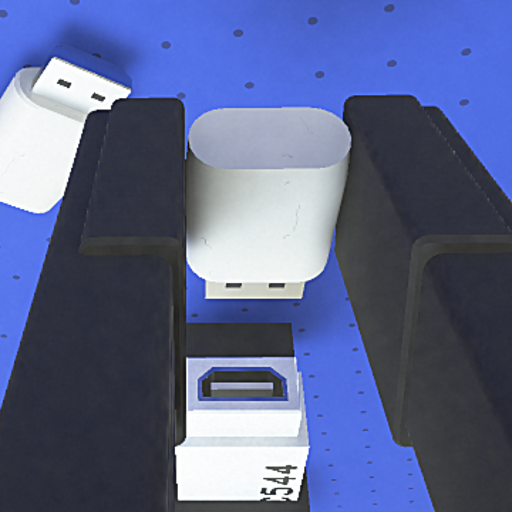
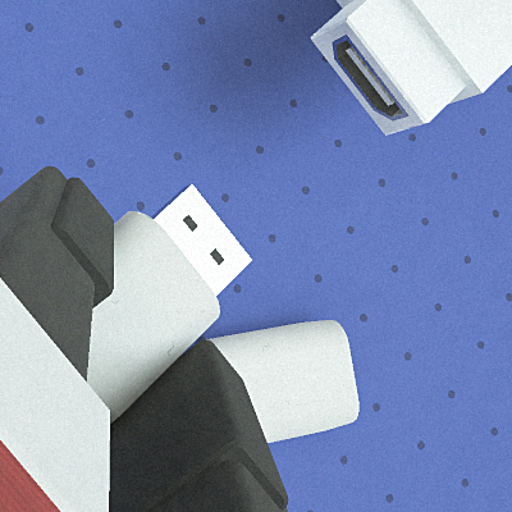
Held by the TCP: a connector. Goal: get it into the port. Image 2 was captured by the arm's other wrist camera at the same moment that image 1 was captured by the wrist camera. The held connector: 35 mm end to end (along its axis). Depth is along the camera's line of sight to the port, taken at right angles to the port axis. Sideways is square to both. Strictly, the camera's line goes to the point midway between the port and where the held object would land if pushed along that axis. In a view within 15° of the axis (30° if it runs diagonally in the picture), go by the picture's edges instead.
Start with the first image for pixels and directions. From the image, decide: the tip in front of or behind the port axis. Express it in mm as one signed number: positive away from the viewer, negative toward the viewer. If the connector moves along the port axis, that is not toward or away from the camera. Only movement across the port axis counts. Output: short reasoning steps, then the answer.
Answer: The first image: tip at (252, 285), port at (242, 383)
The second image: tip at (216, 223), port at (366, 80)
Let g be the gap along the axis, d the offset away from the first image's camera, and s the offset to the right in the first image
s ≈ 0.4 mm
In the first image it looks 14.1 mm out along the axis: 0.45 g + 0.89 d = 14.1
In the second image it looks 28.8 mm out along the axis: 0.83 g + 0.52 d - 0.19 s = 28.8
Solving: g = 36.4 mm, d = -2.6 mm
Answer: -2.6

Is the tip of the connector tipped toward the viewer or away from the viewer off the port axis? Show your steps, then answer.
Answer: Tip at (252, 285)
30 mm back along its center line: (266, 164)
If it were straight, that would be at (264, 151)
The difference has a component of 12.8 px toward the viewer
At about 6.15 px/mm, that's 12.8 / 6.15 = 2.1 mm
Its rear end leans asin(2.1 / 30) = 4° that way, so its tip points away from the viewer
Answer: away
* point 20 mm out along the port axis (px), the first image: (246, 327)
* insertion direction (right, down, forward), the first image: [0.03, 0.68, 0.73]
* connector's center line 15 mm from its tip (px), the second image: (145, 290)
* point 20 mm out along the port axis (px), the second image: (282, 157)
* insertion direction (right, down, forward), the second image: [0.73, -0.62, 0.29]
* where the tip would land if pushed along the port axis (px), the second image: (375, 75)
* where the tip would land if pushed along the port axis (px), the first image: (243, 397)
